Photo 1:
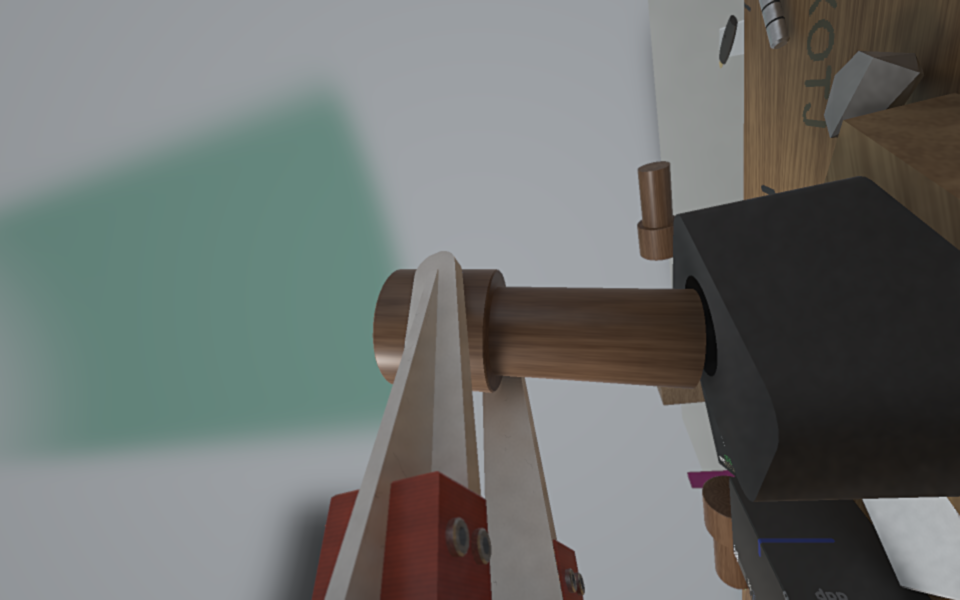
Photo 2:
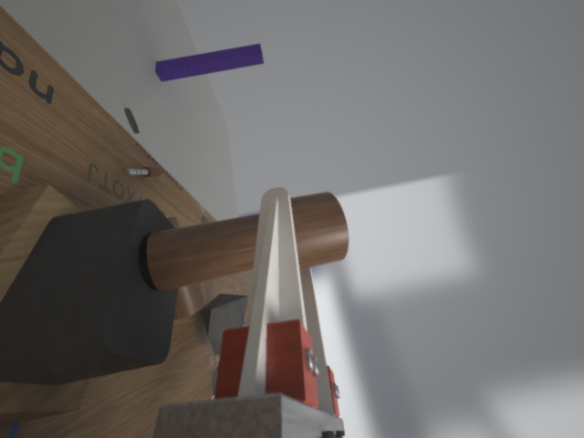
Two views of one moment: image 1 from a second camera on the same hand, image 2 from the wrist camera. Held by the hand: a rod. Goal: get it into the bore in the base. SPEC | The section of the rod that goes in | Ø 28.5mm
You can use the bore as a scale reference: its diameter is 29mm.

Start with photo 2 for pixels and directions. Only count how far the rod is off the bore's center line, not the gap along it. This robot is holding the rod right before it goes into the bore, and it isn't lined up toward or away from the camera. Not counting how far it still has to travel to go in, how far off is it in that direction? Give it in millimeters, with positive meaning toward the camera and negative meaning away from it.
+3.4 mm

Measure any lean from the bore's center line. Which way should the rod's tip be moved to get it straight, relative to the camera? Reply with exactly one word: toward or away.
away

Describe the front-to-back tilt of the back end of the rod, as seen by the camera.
Leaning away from the camera

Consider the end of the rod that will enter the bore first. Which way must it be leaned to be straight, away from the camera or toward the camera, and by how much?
Away from the camera, 11°
